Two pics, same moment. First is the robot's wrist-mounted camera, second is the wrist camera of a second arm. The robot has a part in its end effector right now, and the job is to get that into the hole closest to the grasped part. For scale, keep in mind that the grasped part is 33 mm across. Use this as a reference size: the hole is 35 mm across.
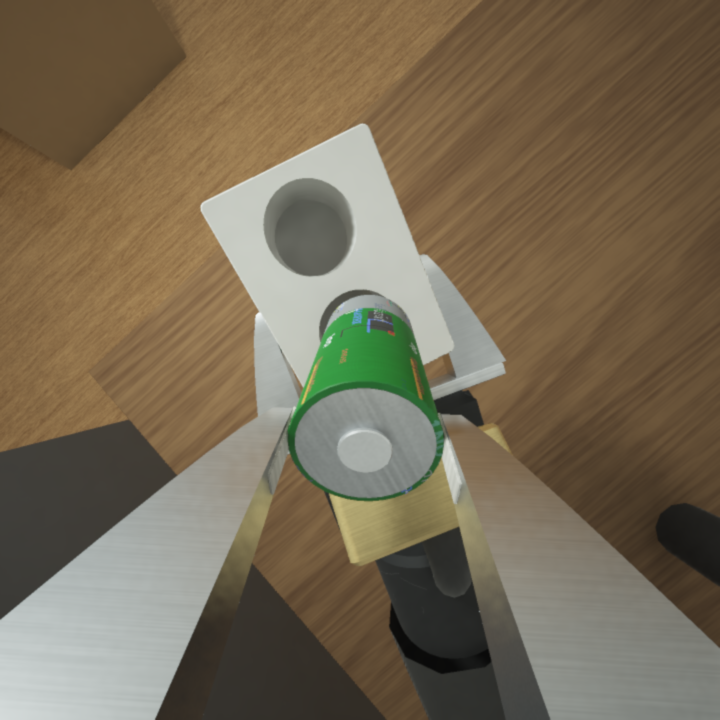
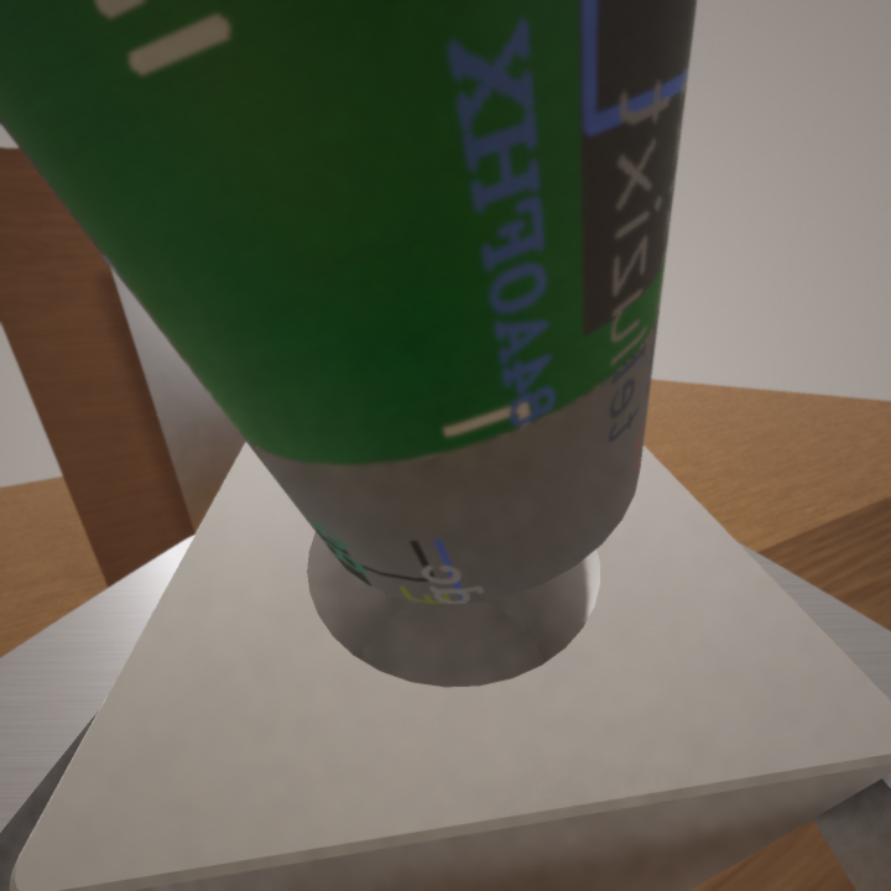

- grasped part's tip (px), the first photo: (369, 337)
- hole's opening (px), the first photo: (360, 331)
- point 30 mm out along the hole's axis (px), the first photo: (373, 347)
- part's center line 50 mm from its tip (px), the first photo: (366, 416)
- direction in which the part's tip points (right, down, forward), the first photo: [0.04, -0.45, 0.89]
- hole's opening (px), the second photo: (452, 537)
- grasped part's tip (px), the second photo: (467, 454)
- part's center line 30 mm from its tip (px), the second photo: (360, 79)
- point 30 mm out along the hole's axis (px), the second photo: (455, 283)
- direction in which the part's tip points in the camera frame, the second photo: [0.24, 0.73, 0.65]
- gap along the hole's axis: 12.9 mm
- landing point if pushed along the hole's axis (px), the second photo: (464, 539)
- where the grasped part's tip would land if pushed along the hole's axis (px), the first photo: (364, 331)
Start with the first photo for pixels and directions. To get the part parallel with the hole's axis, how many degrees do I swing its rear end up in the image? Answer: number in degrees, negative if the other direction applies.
12
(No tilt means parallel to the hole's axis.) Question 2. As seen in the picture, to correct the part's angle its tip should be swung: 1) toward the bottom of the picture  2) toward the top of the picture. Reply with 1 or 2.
1
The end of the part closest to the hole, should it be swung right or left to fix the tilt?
It should be swung left.
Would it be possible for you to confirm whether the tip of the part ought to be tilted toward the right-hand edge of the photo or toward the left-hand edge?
It ought to be tilted toward the left-hand edge.
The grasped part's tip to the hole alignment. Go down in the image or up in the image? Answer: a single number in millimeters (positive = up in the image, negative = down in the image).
-0.2
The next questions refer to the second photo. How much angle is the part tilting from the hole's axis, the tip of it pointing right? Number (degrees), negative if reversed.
13
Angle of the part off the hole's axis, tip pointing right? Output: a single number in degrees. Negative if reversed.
13
